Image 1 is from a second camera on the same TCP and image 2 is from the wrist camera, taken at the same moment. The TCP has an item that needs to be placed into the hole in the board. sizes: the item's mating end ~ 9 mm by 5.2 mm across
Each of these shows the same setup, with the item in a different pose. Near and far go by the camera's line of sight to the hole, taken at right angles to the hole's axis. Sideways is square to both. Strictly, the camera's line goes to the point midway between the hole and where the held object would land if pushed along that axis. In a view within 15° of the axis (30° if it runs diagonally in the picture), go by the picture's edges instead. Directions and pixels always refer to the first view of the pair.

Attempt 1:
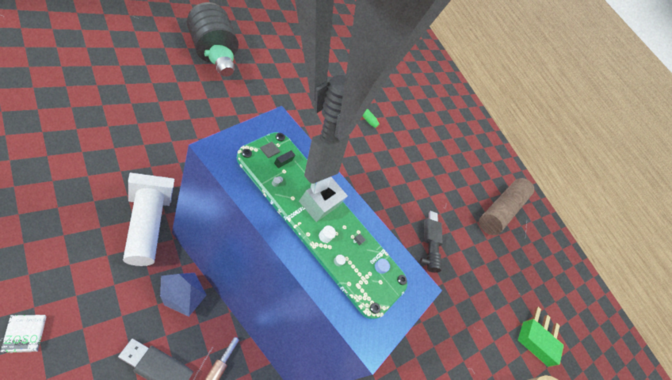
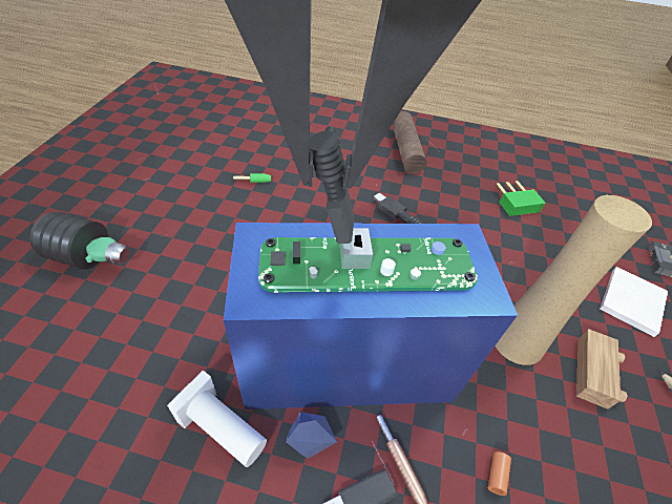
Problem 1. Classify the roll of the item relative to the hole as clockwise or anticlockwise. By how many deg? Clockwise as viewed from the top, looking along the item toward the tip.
clockwise, 10.7 degrees
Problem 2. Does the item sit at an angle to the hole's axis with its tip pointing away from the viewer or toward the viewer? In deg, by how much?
toward, 3.4 degrees
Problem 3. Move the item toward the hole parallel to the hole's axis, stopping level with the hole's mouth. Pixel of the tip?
(316, 190)

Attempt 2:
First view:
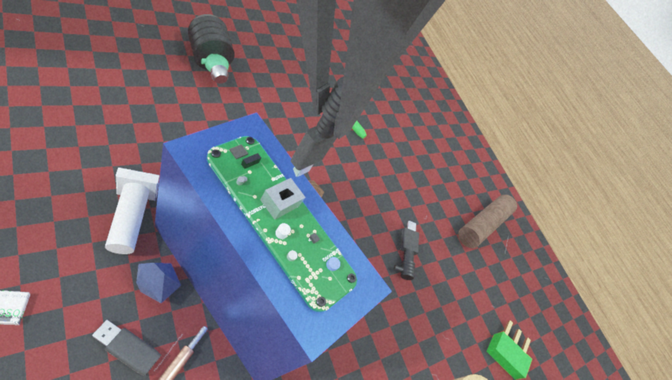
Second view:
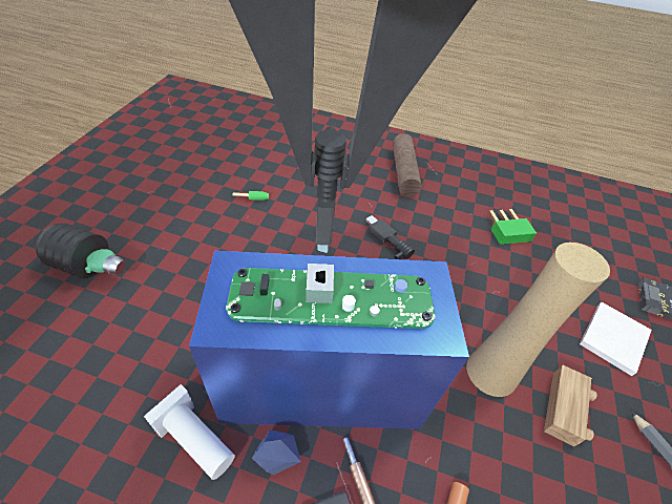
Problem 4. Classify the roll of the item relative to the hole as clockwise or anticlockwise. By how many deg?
0.0 degrees
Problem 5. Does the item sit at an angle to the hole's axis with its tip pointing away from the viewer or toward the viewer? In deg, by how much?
0.0 degrees
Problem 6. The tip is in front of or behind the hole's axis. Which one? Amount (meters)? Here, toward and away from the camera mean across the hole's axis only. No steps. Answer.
0.000 m
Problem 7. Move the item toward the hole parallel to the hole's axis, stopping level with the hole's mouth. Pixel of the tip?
(285, 193)

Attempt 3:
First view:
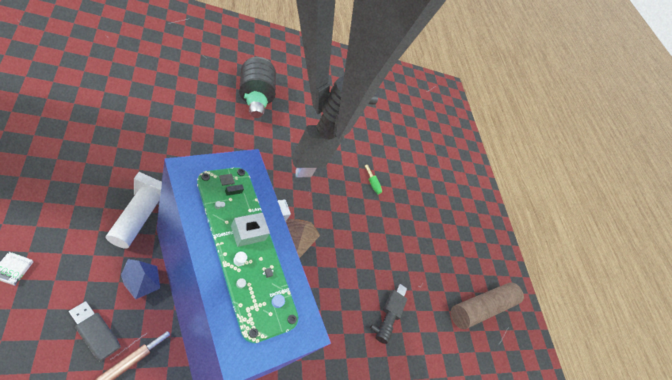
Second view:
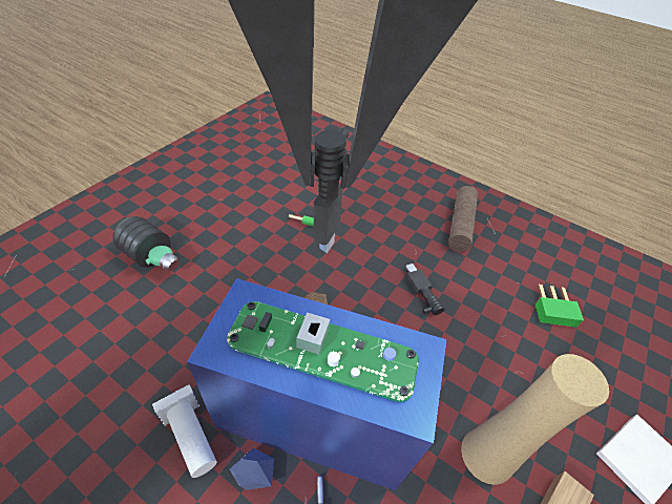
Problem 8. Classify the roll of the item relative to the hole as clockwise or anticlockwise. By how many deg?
clockwise, 7.5 degrees
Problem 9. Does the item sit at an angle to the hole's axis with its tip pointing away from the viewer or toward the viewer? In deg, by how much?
toward, 0.5 degrees
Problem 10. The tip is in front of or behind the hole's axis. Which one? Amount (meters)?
behind, 0.009 m
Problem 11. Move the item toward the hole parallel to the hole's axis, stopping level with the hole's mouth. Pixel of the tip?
(271, 222)

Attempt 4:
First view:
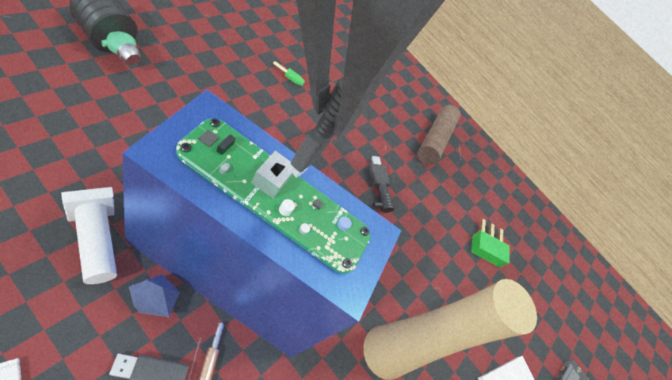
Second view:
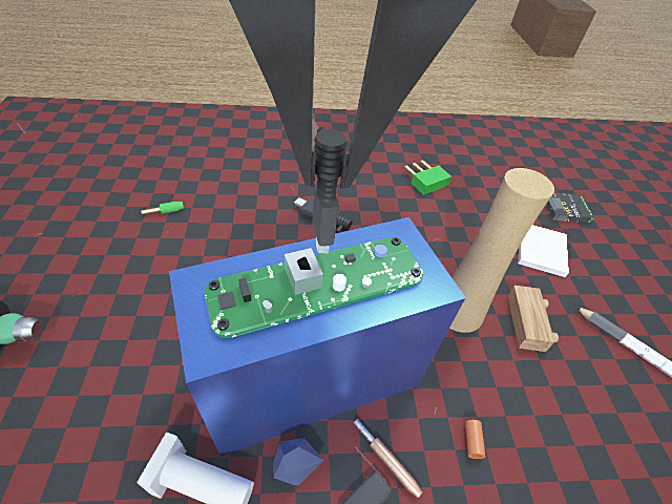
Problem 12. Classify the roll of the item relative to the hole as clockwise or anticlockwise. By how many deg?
clockwise, 7.6 degrees
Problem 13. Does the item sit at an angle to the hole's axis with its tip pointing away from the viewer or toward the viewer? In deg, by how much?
toward, 1.3 degrees
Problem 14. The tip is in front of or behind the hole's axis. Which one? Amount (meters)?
in front, 0.001 m
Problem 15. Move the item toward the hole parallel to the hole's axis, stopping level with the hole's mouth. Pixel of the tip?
(293, 178)

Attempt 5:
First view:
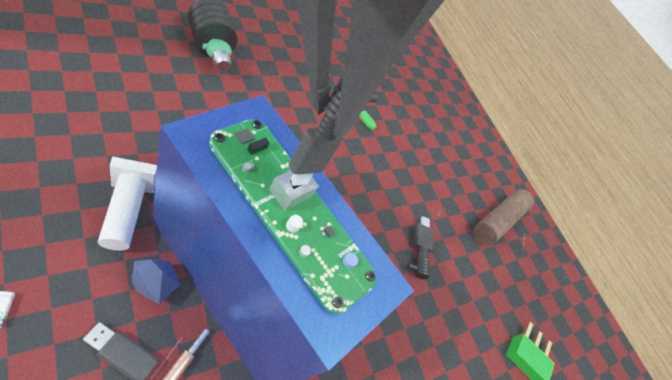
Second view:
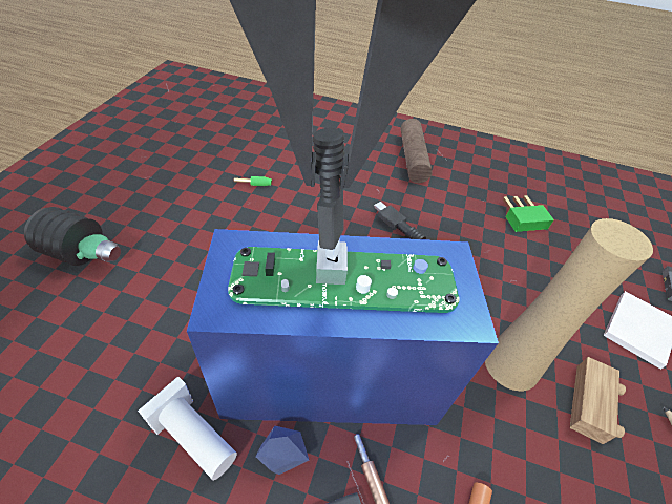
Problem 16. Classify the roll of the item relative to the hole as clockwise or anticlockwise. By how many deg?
clockwise, 17.0 degrees
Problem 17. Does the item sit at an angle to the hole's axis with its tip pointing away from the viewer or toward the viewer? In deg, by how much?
toward, 9.5 degrees
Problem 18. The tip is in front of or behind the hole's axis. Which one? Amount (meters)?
0.000 m
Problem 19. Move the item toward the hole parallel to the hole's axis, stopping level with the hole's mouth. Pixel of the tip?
(297, 182)
